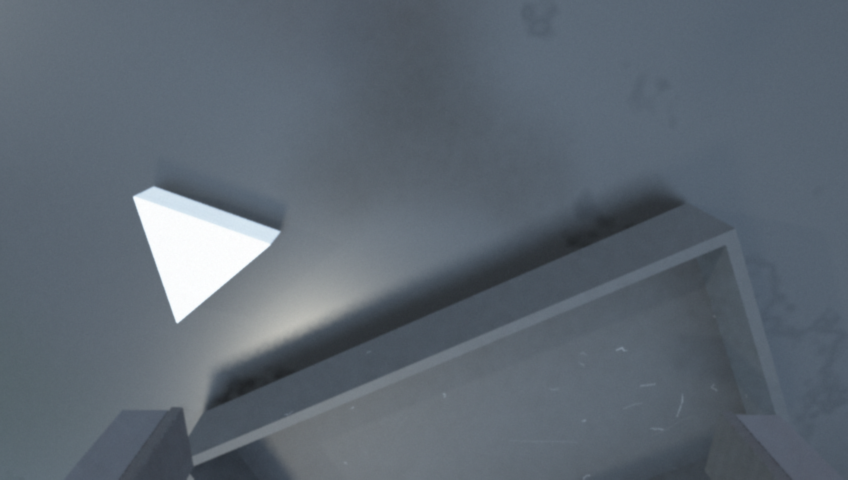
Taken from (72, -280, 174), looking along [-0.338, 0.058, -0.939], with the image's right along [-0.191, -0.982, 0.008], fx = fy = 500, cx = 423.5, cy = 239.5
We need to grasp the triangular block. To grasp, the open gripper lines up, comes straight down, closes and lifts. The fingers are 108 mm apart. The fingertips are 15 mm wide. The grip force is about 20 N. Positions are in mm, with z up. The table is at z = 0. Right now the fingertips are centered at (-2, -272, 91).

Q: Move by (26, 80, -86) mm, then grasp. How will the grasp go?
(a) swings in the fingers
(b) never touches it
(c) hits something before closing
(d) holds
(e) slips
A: d

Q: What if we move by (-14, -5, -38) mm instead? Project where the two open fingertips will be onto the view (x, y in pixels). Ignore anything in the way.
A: (279, 377) and (656, 380)

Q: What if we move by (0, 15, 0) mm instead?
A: (121, 448) and (639, 451)

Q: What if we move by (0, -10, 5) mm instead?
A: (225, 446) and (773, 450)

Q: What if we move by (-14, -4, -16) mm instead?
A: (254, 431) and (692, 434)

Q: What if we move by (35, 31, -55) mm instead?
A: (127, 220) and (499, 225)

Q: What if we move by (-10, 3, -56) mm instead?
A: (266, 339) and (604, 342)
